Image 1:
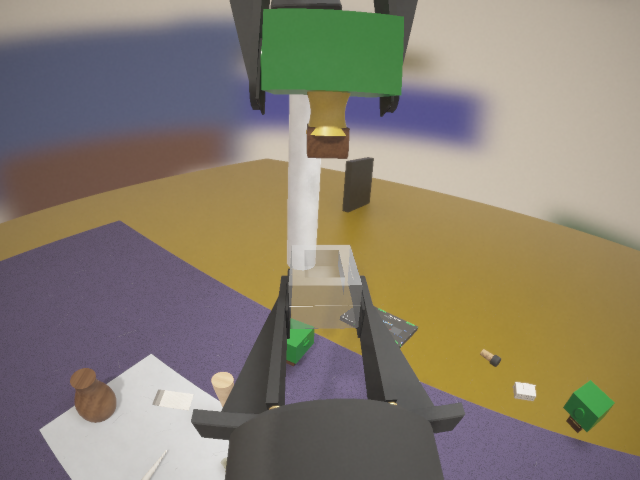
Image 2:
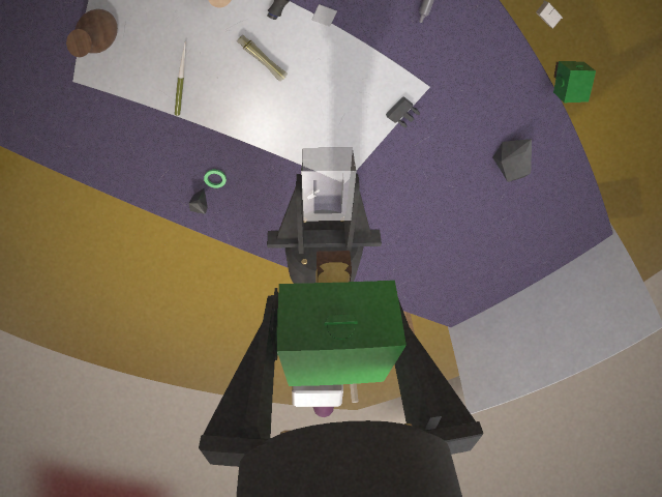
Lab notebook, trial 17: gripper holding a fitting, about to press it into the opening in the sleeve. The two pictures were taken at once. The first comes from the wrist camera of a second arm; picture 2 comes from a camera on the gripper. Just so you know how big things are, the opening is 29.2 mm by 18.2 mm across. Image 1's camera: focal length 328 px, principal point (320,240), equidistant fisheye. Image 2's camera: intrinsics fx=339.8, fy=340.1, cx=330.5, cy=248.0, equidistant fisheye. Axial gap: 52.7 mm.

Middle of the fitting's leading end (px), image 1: (325,153)
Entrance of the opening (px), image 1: (323,262)
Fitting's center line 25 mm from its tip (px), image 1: (327,96)
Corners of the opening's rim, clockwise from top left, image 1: (304,250), (338,250), (344,277), (304,277)
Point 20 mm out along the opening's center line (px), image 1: (324,224)
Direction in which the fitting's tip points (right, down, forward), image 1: [-0.03, 0.92, 0.40]
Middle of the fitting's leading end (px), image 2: (332,266)
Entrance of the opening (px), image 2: (328,197)
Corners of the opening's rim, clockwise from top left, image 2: (313,180), (343,179), (341,213), (313,213)
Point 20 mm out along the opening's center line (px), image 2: (329,221)
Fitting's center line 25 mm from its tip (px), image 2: (334,308)
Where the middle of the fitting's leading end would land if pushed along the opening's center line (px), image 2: (328,196)
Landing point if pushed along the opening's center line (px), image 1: (322,262)
